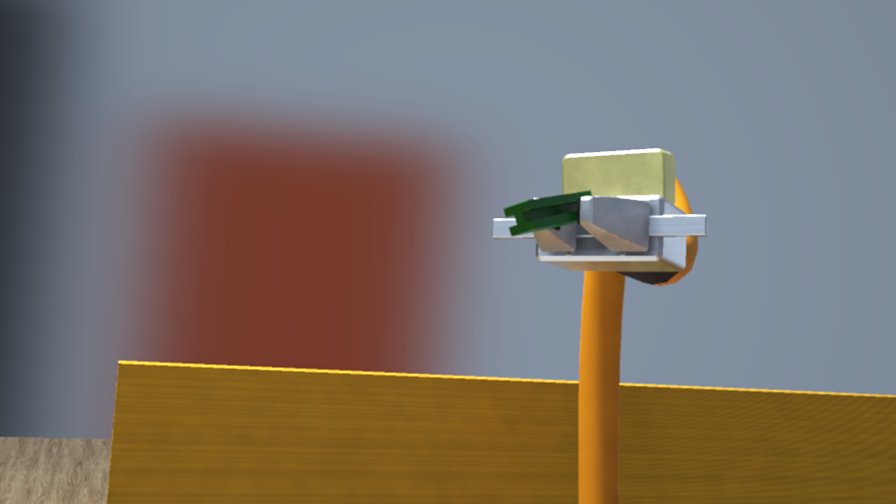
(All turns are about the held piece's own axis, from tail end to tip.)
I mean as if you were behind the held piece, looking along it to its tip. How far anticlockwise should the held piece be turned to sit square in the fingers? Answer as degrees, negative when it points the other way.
15.5
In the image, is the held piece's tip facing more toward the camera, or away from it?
Toward
